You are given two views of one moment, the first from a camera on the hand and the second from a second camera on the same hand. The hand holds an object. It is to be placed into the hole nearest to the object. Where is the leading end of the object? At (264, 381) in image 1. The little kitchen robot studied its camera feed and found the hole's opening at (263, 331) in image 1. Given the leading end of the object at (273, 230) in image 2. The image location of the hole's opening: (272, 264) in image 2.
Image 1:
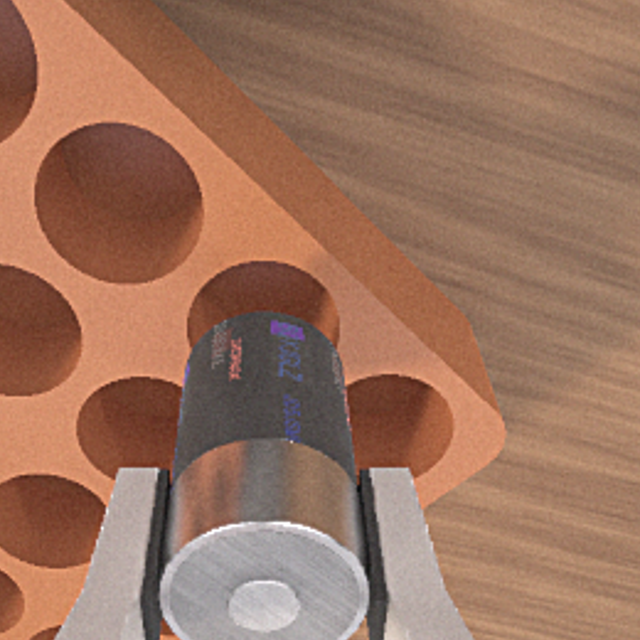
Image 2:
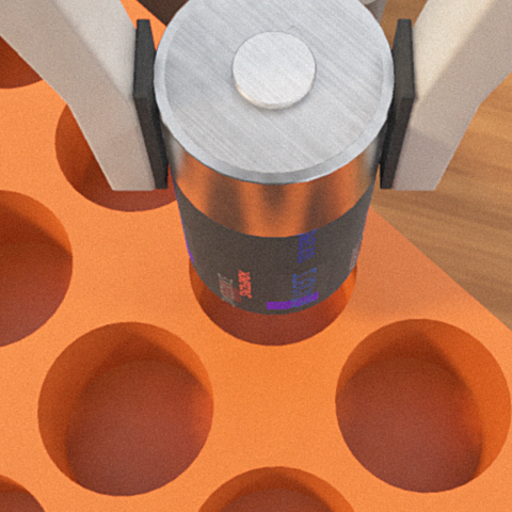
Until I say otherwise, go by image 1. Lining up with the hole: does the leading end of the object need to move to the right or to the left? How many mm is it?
left, 0.2 mm
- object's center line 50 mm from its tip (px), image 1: (264, 551)
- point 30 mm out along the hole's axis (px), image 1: (263, 409)
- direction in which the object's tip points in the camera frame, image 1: [0.00, -0.65, 0.76]
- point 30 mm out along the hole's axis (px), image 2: (272, 209)
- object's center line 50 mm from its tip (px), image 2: (273, 108)
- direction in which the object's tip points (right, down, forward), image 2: [0.00, 0.35, 0.94]
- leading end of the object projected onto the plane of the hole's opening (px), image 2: (273, 265)
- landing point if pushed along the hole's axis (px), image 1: (264, 331)
